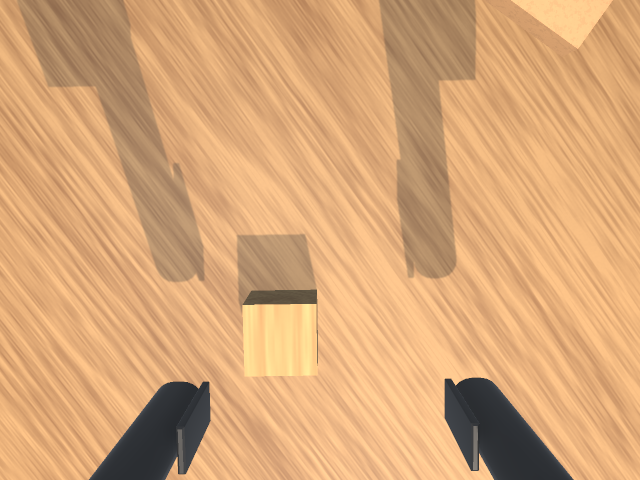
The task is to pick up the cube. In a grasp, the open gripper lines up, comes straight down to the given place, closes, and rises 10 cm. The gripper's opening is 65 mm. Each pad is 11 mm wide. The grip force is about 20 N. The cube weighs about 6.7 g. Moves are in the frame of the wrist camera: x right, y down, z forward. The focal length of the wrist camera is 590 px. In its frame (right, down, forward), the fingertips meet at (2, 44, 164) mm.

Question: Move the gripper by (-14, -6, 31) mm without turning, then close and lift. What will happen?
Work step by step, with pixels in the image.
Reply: Open fingertips: (184, 357) and (380, 354)
Their height above the table: 8 mm
Way in: clear.
The fingers overlap it by 15 mm from their tips.
Width at the pads: 21 mm
Once gripped, the pads press on it head-on.
Weight: about 6.7 g
Center of mass: (282, 330), 9 mm horizontally from the middle of where it's gripped
The pads can hold that.
Answer: It's held firmly, and lifts cleanly.

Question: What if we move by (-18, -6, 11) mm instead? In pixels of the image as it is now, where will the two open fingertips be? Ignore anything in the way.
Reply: (157, 370) and (376, 368)

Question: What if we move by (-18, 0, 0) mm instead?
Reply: (145, 400) and (379, 397)
